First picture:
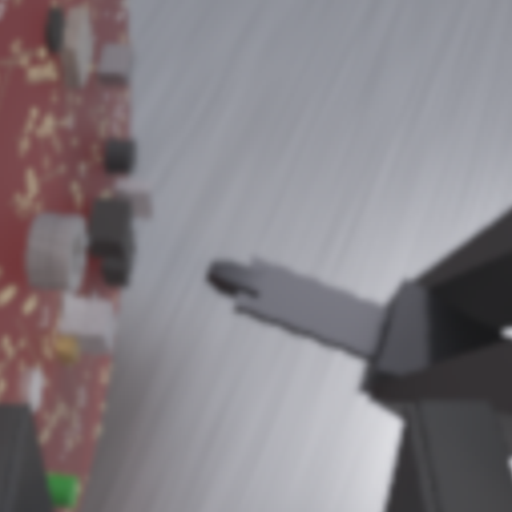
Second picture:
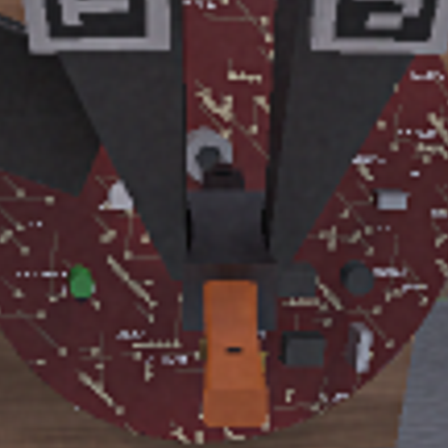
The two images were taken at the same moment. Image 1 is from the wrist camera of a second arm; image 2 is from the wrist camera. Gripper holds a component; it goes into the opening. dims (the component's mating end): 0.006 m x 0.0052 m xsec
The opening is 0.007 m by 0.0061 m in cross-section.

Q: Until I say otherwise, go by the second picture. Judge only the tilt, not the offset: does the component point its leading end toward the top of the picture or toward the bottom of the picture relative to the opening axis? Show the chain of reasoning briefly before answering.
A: Leading end at (221, 167)
50 mm back along its center line: (228, 274)
If it were straight, that would be at (293, 236)
The difference has a component of 35.9 px toward the bottom of the picture
At about 5.63 px/mm, that's 35.9 / 5.63 = 6.4 mm
Its back end leans asin(6.4 / 50) = 7° that way, so its leading end points toward the top of the picture
Answer: up
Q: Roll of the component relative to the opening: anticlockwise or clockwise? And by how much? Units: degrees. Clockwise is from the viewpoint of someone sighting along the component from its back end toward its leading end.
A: Can't tell exactly from this view: probably between 12° clockwise and 27° anticlockwise. A closer look or another angle would help.
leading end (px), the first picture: (207, 270)
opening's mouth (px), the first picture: (77, 254)
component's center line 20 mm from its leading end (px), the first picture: (333, 317)
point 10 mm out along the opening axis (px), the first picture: (140, 259)
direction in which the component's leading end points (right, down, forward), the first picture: [-0.94, -0.35, 0.00]
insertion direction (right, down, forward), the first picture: [-0.99, -0.11, 0.05]
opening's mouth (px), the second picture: (209, 158)
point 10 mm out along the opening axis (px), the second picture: (219, 168)
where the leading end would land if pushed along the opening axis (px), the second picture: (200, 147)
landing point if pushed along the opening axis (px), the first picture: (71, 258)
